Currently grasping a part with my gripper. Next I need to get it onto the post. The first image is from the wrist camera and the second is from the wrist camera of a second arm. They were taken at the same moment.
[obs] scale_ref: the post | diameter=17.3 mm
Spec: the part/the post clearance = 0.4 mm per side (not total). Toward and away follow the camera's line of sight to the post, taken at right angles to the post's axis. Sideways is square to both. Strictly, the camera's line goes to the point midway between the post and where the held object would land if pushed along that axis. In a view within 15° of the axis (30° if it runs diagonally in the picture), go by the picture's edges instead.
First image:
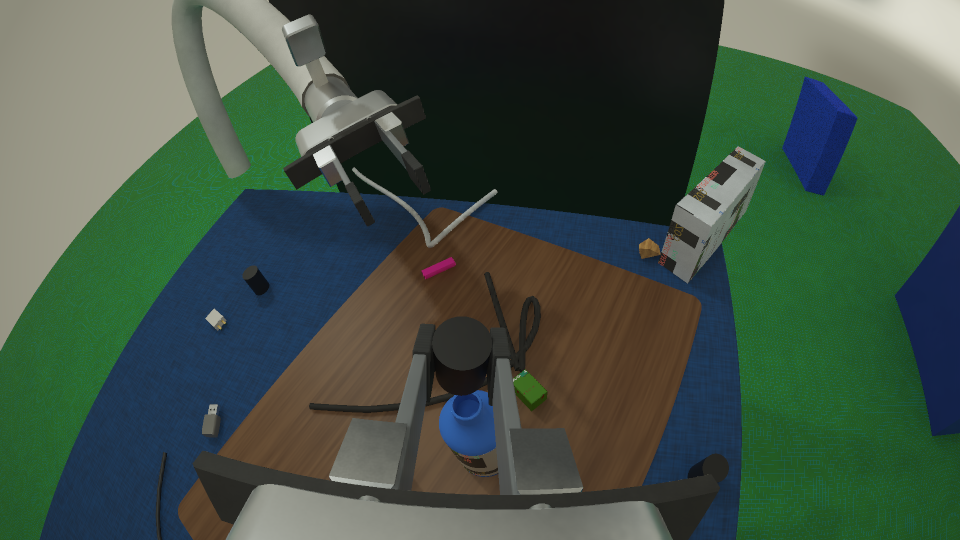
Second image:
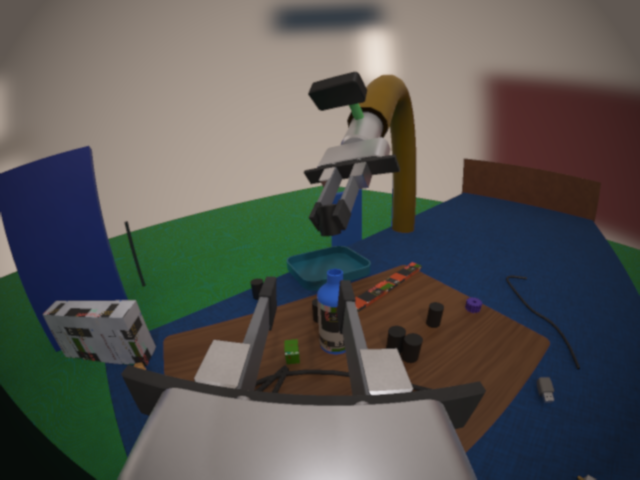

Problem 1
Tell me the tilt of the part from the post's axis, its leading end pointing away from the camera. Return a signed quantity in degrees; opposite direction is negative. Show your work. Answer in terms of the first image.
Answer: Leading end at (460, 372)
20 mm back along its center line: (461, 353)
If it were straight, that would be at (452, 349)
The difference has a component of 6.2 px nearer to the camera
At about 2.25 px/mm, that's 6.2 / 2.25 = 2.8 mm
Its back end leans asin(2.8 / 20) = 8° that way, so its leading end points further from the camera
Answer: 8

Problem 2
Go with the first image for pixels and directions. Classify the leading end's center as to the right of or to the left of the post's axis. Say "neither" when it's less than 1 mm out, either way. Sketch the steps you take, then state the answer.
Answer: Leading end at (460, 372), post at (465, 404)
Gap along the axis ≈ 42.4 mm
Pushed straight on, it lands at (473, 406)
Its miss has a component of 6.3 px to the right
Scale that way ≈ 1.91 px/mm
Offset = 6.3 / 1.91 = 3.3 mm
Answer: right

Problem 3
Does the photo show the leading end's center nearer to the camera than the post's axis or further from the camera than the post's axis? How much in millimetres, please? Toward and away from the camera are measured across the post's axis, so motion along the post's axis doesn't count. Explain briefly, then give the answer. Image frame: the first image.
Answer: The first image: leading end at (460, 372), post at (465, 404)
The second image: leading end at (331, 234), post at (334, 272)
Let g be the gap along the axis, d the offset away from the first image's camera, and s the offset to the right in the first image
s ≈ 3.3 mm
In the first image it looks 13.9 mm out along the axis: 0.38 g + 0.92 d - 0.02 s = 13.9
In the second image it looks 38.8 mm out along the axis: 0.89 g - 0.46 d + 0.06 s = 38.8
Solving: g = 42.2 mm, d = -2.3 mm
Answer: 2.3 mm nearer

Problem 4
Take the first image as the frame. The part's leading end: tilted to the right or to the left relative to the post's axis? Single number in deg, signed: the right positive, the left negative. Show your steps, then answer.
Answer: Leading end at (460, 372)
20 mm back along its center line: (461, 353)
If it were straight, that would be at (452, 349)
The difference has a component of 7.0 px to the right
At about 2.62 px/mm, that's 7.0 / 2.62 = 2.7 mm
Its back end leans asin(2.7 / 20) = 8° that way, so its leading end points to the left
Answer: -8

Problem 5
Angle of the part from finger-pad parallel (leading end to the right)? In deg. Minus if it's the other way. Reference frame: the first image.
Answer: 0
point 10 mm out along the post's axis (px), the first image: (463, 397)
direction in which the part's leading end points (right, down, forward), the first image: [-0.06, 0.59, 0.80]
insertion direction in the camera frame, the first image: [0.11, 0.65, 0.75]
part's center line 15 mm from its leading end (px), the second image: (328, 219)
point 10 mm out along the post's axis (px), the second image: (334, 263)
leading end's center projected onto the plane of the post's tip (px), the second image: (332, 271)
